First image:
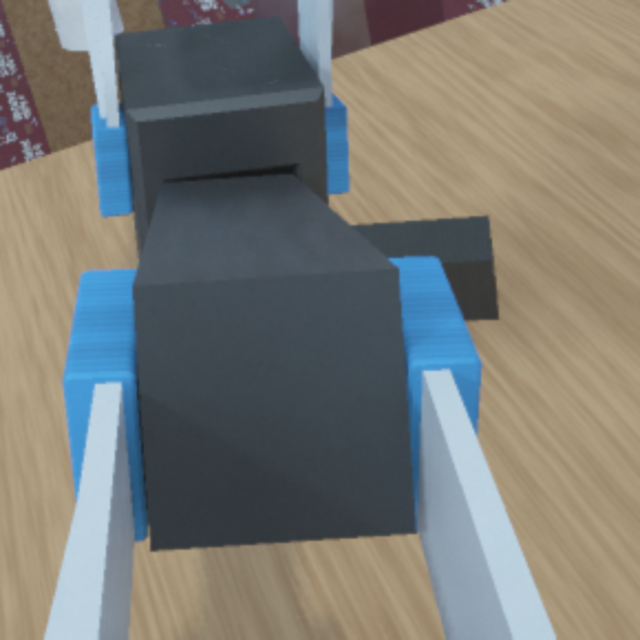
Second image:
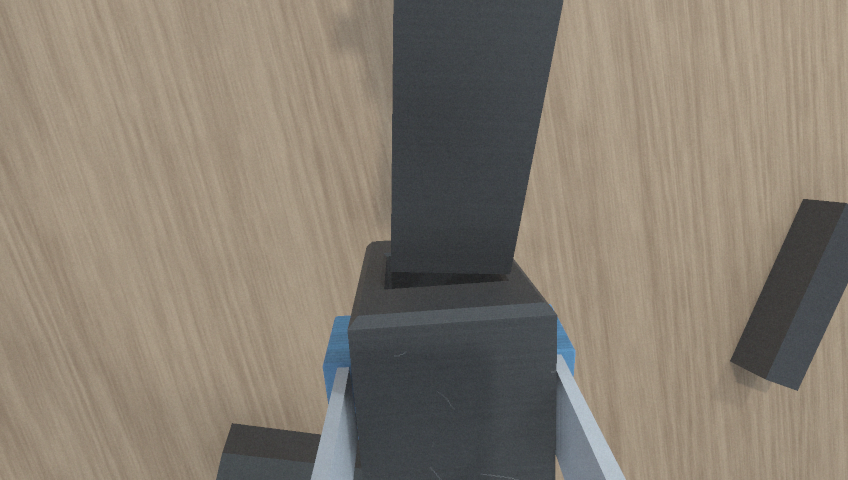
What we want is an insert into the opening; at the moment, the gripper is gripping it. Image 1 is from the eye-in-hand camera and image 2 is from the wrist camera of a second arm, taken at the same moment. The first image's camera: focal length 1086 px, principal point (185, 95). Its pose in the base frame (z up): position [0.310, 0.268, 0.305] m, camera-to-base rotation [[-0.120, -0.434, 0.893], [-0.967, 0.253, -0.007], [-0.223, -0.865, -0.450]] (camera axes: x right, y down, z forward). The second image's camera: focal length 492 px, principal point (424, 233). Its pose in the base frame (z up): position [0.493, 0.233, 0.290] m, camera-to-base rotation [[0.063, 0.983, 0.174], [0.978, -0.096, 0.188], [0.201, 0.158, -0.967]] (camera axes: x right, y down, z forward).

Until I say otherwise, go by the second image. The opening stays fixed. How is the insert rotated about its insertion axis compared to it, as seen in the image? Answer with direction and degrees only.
clockwise 2 degrees
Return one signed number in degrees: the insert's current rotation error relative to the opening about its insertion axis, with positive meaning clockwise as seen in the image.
2
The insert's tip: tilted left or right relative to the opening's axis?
Left
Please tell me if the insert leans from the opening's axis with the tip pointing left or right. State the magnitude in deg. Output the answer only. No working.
6° left
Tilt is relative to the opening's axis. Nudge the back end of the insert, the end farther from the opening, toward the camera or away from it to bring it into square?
Away from it
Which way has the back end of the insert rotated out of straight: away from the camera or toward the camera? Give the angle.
Toward the camera, 21°
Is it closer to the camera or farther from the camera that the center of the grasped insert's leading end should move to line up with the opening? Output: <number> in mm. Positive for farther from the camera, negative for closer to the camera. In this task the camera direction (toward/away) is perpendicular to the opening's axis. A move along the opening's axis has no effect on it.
2
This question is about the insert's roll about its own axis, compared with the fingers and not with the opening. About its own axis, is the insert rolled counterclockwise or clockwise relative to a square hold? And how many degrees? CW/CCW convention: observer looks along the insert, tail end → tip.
1° counterclockwise
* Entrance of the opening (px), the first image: (236, 232)
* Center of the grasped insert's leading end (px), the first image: (231, 243)
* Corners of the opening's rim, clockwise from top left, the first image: (167, 182), (297, 166), (302, 280), (178, 296)
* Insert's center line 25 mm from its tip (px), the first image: (236, 261)
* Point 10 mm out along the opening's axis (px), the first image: (243, 253)
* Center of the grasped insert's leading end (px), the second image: (447, 237)
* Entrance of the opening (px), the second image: (439, 265)
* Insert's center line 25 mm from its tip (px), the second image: (454, 155)
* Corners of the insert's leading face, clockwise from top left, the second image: (393, 206), (493, 209), (510, 274), (390, 271)
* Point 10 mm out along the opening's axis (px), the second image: (437, 231)
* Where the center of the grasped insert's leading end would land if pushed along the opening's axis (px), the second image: (448, 267)
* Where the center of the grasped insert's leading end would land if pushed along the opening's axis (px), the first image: (226, 225)
